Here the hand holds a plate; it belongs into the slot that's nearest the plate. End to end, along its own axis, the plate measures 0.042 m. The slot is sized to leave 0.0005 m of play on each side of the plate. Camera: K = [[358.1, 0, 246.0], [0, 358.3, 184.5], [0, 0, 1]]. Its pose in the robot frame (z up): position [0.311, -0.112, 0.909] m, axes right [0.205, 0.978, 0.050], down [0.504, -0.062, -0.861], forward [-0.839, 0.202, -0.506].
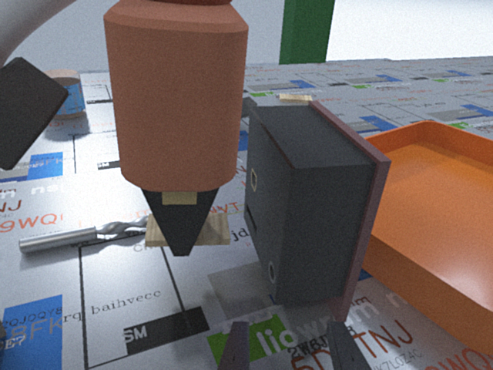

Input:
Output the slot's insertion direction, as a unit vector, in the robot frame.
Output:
[-0.01, 1.00, 0.00]
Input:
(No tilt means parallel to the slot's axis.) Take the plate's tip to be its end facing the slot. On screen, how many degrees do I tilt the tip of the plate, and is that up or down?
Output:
4°, up
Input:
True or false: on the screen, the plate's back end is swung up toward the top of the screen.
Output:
True
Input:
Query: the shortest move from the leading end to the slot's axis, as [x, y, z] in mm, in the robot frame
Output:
[-0.1, 0.0, 4.5]
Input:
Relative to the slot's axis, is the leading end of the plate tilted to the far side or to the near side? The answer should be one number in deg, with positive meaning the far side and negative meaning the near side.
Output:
-2
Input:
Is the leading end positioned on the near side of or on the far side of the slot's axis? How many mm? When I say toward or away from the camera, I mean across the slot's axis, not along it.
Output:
Can't tell exactly from this view: somewhere between 5.0 mm to the near side and 6.0 mm to the far side. A closer look or another angle would help.
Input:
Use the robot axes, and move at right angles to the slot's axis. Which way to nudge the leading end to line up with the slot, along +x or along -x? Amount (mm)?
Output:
0.1 mm -x
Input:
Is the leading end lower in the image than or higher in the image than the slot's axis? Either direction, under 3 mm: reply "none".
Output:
lower
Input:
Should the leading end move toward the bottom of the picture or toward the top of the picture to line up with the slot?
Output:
up
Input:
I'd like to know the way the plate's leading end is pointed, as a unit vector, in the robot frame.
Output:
[0.06, 1.00, -0.04]
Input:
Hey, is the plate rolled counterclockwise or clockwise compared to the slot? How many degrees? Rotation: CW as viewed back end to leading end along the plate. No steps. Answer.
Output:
3° clockwise
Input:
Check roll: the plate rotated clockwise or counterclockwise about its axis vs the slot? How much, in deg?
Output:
3° clockwise
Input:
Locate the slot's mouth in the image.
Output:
[251, 219]
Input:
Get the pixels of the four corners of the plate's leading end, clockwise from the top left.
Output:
[226, 212], [230, 238], [230, 244], [226, 218]
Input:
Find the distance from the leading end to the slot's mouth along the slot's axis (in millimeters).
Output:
12.2
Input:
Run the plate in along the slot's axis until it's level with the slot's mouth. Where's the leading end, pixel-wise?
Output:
[250, 226]
